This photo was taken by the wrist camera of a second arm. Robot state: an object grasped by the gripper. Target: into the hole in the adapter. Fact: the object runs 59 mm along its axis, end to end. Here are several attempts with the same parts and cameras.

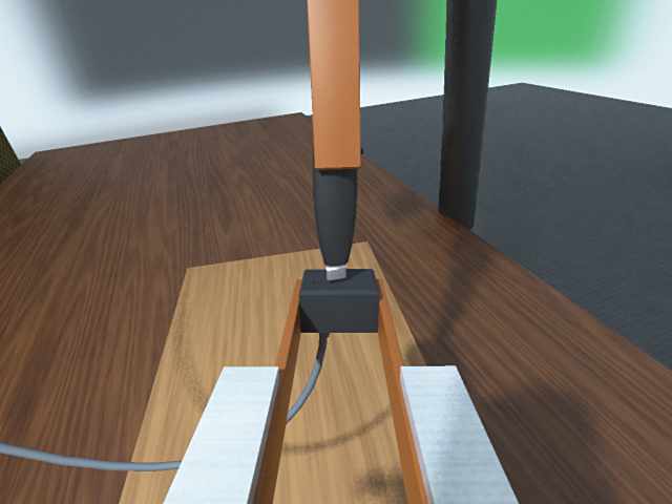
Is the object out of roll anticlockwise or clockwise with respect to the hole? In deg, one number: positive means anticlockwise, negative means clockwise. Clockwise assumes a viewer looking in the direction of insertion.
19
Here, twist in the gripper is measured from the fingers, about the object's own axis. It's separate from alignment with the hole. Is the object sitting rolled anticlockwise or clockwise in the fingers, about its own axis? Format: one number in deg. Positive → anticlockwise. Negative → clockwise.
20
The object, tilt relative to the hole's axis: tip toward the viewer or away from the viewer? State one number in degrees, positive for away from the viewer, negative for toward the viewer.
2
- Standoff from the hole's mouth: 1.9 mm

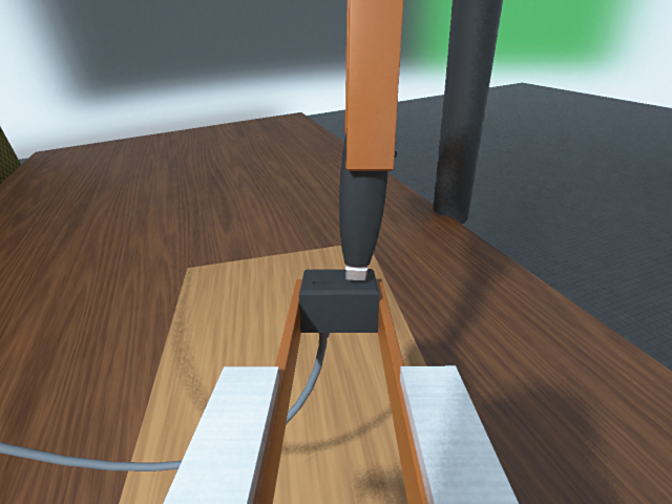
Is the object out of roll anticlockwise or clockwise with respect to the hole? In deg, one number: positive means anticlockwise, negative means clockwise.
1
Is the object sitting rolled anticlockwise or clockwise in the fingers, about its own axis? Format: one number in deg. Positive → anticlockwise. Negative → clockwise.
0
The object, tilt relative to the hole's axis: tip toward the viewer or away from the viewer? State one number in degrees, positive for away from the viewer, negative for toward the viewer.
5
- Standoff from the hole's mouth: 2.3 mm

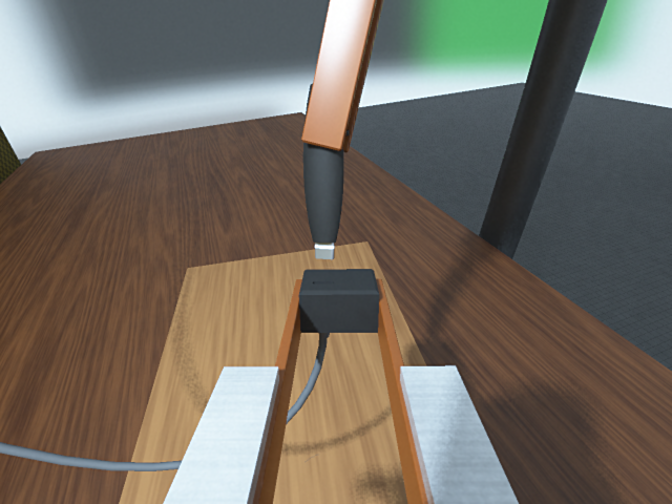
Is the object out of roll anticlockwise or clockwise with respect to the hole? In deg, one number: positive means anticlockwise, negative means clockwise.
-21
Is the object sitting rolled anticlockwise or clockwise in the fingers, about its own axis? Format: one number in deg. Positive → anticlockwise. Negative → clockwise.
-10
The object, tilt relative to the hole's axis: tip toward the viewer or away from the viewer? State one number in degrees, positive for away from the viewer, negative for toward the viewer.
-10
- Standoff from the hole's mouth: 7.4 mm

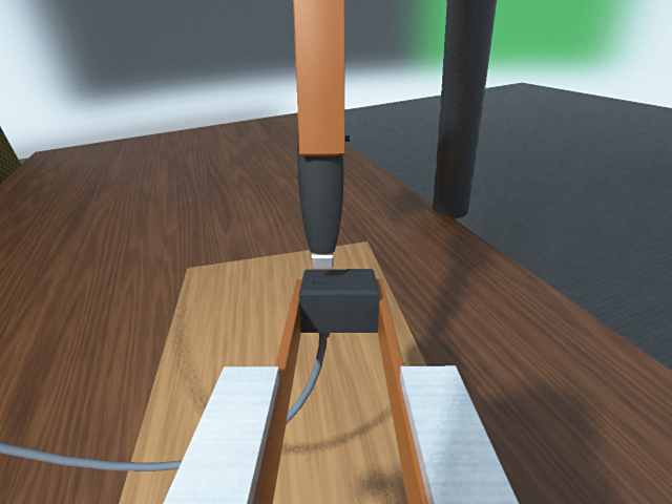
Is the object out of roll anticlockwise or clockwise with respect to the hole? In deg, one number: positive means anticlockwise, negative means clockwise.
0
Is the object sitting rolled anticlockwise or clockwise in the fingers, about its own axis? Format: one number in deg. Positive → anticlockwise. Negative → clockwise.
0
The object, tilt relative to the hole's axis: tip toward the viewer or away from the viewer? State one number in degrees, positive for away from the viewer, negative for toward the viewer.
0
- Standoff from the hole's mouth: 5.9 mm

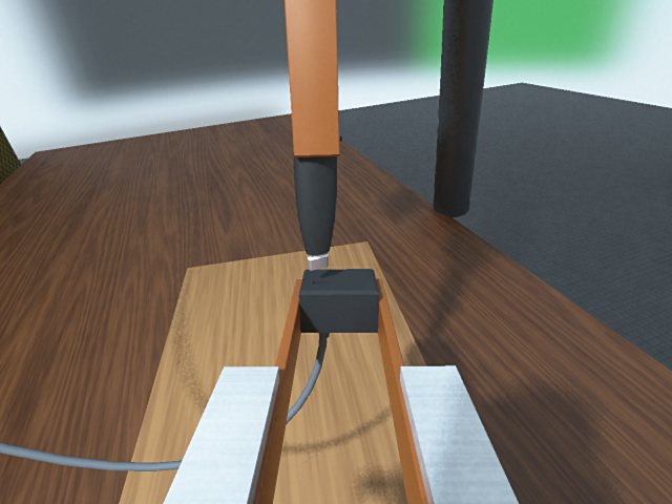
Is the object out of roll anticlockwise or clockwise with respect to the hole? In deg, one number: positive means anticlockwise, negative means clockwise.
29
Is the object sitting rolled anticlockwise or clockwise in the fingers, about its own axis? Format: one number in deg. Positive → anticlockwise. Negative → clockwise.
29
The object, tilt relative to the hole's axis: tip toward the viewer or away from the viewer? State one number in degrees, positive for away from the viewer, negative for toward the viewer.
0
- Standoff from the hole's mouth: 5.6 mm

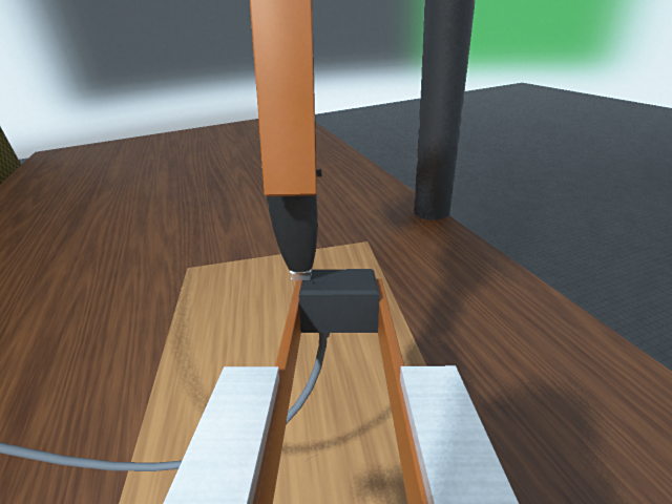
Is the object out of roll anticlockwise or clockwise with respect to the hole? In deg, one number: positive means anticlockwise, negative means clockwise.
3
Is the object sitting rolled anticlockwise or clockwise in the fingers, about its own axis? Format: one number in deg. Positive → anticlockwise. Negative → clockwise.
0
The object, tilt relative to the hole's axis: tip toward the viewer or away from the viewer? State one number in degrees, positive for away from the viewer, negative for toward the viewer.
23
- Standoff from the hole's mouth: 0.6 mm

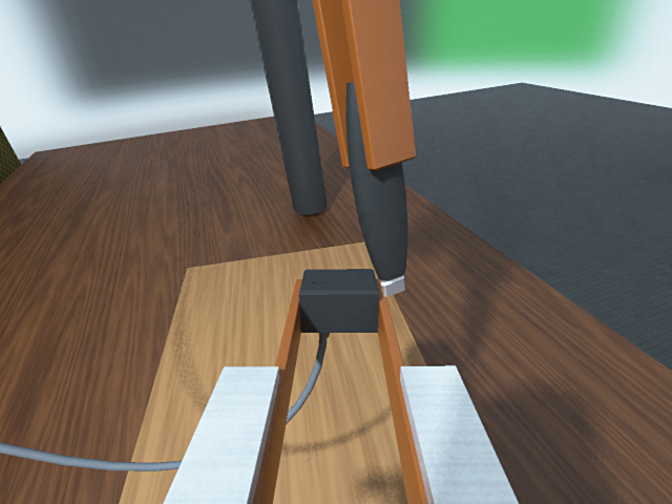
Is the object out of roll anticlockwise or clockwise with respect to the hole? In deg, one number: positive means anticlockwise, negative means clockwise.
20
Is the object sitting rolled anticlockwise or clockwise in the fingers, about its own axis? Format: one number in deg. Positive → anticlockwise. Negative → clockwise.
-11
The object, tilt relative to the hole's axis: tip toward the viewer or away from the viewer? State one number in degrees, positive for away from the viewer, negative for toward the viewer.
3
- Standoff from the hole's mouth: 5.7 mm
